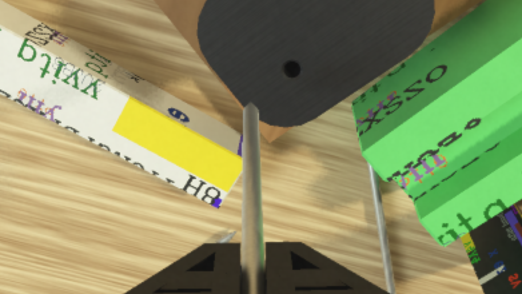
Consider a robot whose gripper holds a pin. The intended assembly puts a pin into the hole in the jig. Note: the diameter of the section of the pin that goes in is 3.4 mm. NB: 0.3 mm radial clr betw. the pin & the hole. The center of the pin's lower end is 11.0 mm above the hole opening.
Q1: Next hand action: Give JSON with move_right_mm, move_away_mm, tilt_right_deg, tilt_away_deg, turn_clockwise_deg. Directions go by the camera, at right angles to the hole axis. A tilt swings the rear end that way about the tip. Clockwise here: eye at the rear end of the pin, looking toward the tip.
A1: {"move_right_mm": 8.7, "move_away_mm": -4.9, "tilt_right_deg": -4, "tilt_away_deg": -2, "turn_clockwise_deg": 0}
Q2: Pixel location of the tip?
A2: (250, 102)
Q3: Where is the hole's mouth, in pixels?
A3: (292, 70)
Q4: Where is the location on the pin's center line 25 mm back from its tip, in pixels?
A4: (251, 155)
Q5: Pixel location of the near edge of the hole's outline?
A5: (293, 62)
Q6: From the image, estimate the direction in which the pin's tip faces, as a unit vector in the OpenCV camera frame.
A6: [-0.02, -0.47, 0.88]
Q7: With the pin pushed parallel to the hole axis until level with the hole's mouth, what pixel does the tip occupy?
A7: (253, 86)
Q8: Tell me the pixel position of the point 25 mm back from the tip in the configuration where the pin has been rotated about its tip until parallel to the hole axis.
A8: (242, 150)
